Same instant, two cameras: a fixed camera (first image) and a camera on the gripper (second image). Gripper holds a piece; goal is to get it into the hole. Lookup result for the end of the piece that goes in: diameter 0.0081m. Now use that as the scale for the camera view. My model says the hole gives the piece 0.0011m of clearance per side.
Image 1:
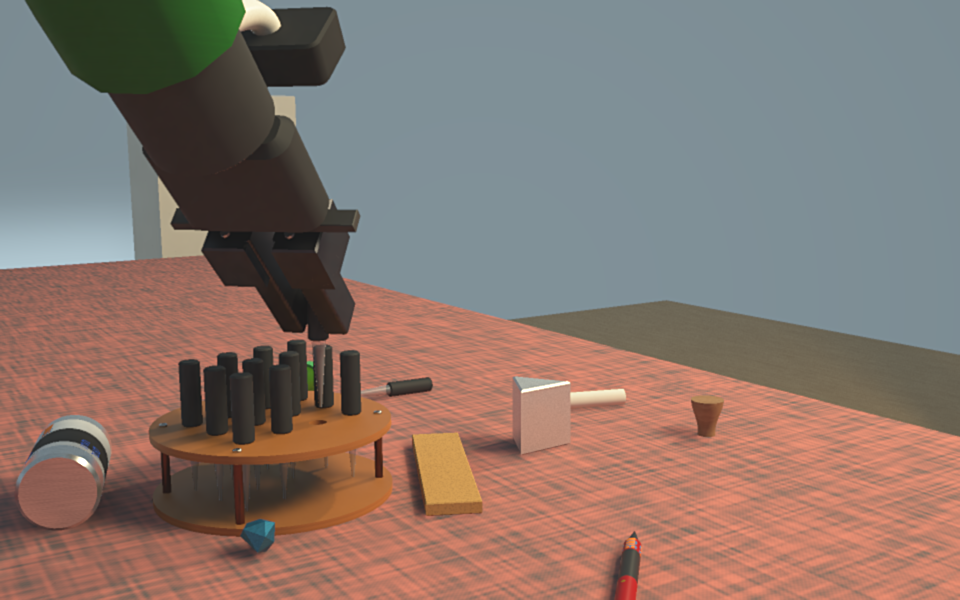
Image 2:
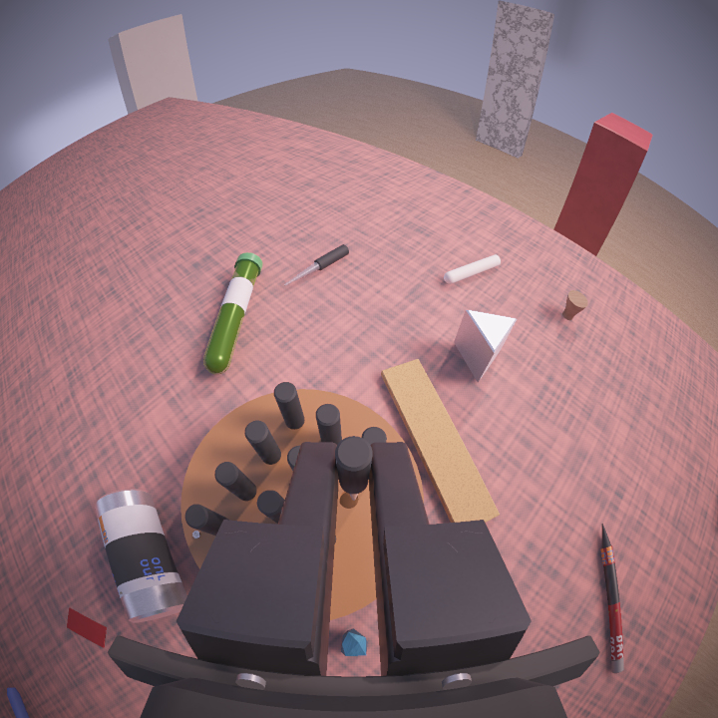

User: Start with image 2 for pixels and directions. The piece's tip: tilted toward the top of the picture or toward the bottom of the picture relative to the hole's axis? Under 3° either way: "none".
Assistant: none
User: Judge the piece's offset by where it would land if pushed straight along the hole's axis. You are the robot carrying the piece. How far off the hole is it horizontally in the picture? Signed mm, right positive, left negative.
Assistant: +2.7 mm
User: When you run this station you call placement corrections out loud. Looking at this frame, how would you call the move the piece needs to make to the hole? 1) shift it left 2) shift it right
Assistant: 1
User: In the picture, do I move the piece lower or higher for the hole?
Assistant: Move it higher in the picture.
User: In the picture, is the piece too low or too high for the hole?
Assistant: It's too low in the picture.
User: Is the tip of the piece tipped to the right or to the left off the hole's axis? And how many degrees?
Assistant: 0°
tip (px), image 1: (320, 406)
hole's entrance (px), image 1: (317, 422)
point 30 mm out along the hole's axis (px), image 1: (316, 371)
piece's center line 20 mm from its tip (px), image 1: (319, 372)
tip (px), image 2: (353, 499)
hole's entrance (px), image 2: (348, 499)
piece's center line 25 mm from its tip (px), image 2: (353, 488)
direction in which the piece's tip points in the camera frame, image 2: [0.00, 0.58, 0.82]
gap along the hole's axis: 9.9 mm
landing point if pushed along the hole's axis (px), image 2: (353, 502)
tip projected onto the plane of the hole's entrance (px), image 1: (321, 423)
